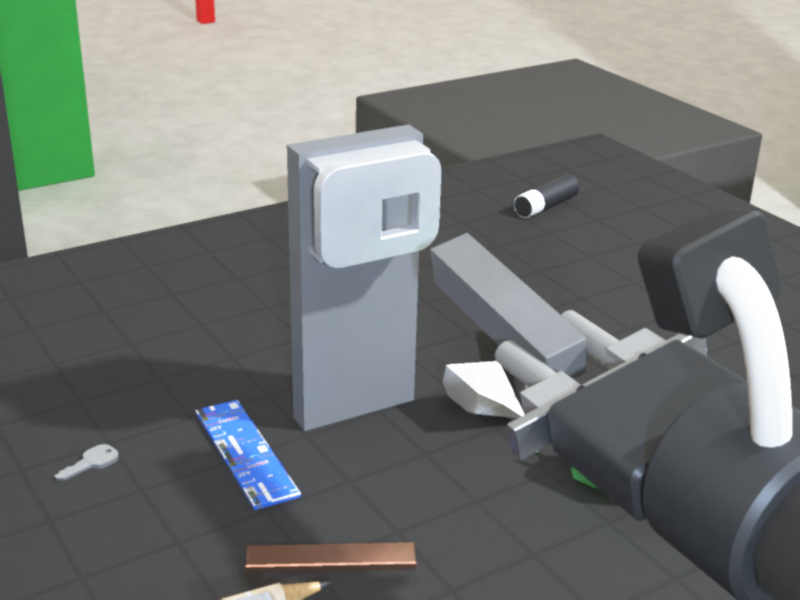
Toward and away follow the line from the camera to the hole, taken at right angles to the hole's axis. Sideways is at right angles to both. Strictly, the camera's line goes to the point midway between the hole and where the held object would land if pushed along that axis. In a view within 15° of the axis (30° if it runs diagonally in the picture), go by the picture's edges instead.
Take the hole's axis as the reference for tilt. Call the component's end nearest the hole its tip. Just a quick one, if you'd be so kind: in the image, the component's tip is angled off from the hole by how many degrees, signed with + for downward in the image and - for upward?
-3°
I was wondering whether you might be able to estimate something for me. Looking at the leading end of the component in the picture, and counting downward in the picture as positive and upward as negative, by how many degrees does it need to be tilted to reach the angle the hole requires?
+3°
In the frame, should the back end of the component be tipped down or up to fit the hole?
up
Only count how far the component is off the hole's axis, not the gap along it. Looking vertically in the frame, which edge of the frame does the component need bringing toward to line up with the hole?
The top edge
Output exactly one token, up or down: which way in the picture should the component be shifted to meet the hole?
up
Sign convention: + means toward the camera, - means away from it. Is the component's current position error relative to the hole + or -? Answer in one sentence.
The error is -.
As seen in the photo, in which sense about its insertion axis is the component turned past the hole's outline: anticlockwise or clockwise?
anticlockwise
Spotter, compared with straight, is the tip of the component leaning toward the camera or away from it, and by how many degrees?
Toward the camera, 5°
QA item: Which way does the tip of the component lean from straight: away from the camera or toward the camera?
The tip leans 5° toward the camera.
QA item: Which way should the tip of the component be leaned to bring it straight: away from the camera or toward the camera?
The tip should be leaned 5° away from the camera.
